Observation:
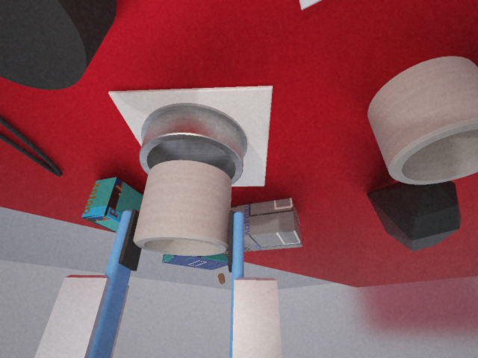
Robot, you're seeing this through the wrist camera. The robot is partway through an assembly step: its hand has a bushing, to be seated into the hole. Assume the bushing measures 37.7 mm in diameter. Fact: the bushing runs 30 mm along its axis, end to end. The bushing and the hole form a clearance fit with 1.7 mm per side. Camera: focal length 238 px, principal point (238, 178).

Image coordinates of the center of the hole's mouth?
(192, 168)

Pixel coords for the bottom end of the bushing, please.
(191, 181)

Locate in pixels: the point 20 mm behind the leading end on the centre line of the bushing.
(185, 223)

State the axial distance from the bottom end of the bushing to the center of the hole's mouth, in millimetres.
6.6

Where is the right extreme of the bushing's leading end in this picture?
(230, 186)

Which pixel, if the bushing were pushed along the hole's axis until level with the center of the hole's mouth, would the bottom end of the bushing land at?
(192, 170)

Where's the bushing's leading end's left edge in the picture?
(148, 176)

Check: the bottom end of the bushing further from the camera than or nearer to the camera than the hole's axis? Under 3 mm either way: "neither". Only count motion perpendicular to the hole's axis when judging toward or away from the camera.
neither

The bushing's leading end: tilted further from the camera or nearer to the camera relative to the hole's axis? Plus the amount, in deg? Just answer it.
4° nearer

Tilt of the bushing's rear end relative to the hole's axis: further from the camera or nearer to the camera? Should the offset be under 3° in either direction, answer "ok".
Further
